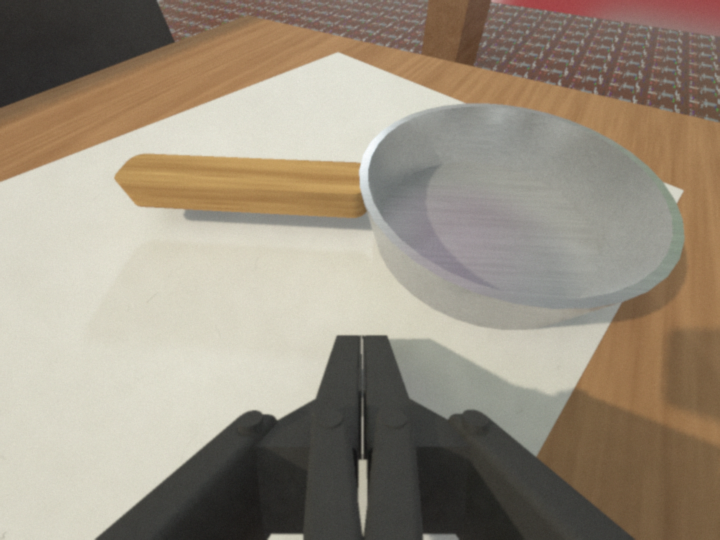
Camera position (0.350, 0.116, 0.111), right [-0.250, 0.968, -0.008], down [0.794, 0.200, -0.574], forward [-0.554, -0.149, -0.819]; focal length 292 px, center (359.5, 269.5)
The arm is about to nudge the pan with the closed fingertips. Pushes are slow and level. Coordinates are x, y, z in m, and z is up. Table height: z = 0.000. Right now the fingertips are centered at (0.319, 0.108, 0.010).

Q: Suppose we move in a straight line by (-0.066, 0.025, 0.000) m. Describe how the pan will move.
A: It slides along with almost no turn.

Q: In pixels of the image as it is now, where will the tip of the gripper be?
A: (450, 234)

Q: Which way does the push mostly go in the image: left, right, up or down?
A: up

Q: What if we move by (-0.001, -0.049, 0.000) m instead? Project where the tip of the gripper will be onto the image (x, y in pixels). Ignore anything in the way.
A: (234, 326)
